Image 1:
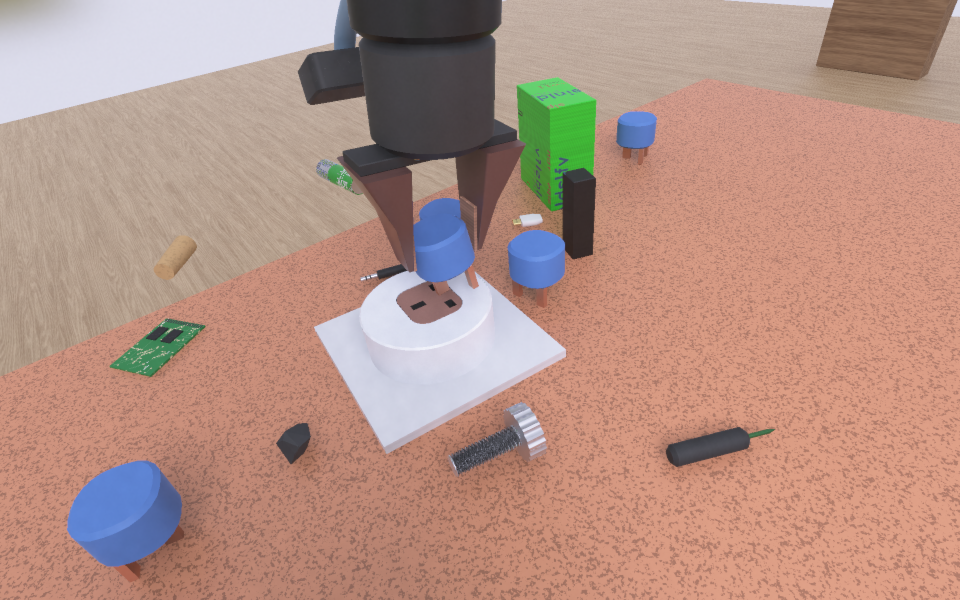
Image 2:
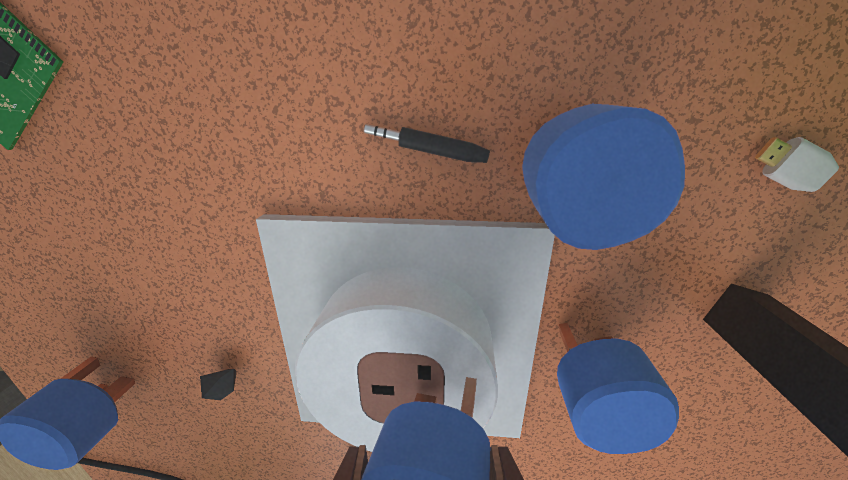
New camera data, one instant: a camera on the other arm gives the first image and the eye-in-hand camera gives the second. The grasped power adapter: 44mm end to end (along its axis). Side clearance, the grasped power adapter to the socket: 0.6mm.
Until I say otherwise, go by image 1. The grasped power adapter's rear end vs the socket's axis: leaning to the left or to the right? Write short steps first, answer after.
Tip at (453, 286)
30 mm back along its center line: (439, 248)
If it were straight, that would be at (446, 246)
The difference has a component of 7.4 px to the left
At about 1.65 px/mm, that's 7.4 / 1.65 = 4.5 mm
Its rear end leans asin(4.5 / 30) = 9° that way, so its tip points to the right
Final answer: left
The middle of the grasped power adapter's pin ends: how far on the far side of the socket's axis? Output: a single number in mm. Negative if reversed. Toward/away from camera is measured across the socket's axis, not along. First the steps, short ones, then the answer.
Image 1: tip at (453, 286), socket at (428, 300)
Image 2: tip at (445, 401), socket at (401, 391)
Let g be the gap along the axis, d the offset away from image 1's camera, and s the offset to the right in image 1
s ≈ 16.8 mm
In image 1 it looks 6.2 mm out along the axis: 0.8 g + 0.6 d - 0.02 s = 6.2
In image 2 it looks 0.4 mm out along the axis: 0.76 g - 0.64 d + 0.14 s = 0.4
Solving: g = 3.1 mm, d = 6.7 mm
Final answer: 6.7
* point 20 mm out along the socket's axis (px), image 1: (423, 275)
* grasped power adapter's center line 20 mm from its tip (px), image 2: (435, 446)
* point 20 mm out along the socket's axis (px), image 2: (392, 437)
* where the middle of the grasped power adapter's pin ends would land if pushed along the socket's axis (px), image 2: (445, 394)
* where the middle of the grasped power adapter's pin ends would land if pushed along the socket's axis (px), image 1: (453, 290)
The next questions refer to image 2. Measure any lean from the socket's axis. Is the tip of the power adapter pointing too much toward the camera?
No
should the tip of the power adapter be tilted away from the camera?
no
